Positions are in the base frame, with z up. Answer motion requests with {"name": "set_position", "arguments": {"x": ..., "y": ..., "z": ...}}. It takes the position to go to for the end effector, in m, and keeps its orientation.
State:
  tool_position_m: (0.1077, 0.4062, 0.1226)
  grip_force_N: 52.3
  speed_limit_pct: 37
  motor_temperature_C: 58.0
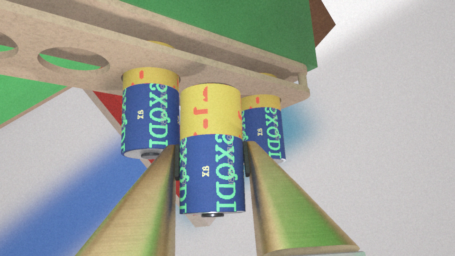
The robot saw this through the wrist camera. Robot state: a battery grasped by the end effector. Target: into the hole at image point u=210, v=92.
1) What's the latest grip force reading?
52.3 N
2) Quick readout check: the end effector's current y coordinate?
0.4062
